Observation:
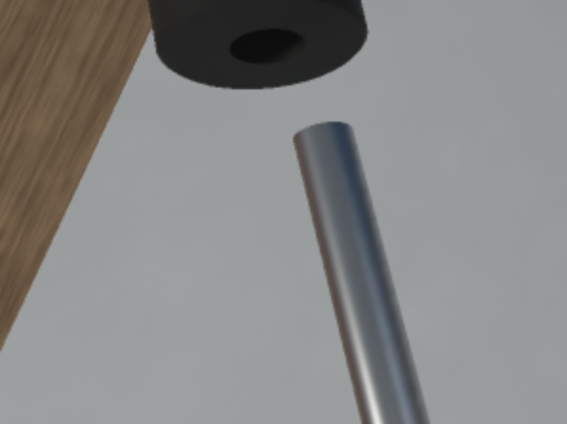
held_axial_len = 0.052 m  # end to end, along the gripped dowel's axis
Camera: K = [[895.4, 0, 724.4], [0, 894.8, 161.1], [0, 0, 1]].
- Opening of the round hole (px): (268, 46)
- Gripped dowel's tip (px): (323, 134)
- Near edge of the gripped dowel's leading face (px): (321, 122)
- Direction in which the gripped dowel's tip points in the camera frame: [-0.35, -0.90, 0.28]
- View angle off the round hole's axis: 61 deg
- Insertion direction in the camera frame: [-0.32, -0.91, 0.27]
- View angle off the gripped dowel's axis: 65 deg
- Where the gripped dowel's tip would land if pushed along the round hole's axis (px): (306, 58)

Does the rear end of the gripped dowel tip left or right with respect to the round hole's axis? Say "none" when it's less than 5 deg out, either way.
none

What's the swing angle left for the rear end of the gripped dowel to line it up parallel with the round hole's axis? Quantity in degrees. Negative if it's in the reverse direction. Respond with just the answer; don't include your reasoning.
1

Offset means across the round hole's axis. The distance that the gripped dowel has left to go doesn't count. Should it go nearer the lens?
Yes

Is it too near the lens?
No

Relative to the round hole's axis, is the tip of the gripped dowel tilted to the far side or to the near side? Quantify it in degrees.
Far side, 1 deg

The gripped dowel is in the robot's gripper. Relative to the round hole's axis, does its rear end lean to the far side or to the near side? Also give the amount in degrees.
Near side, 1 deg
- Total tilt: 2 deg
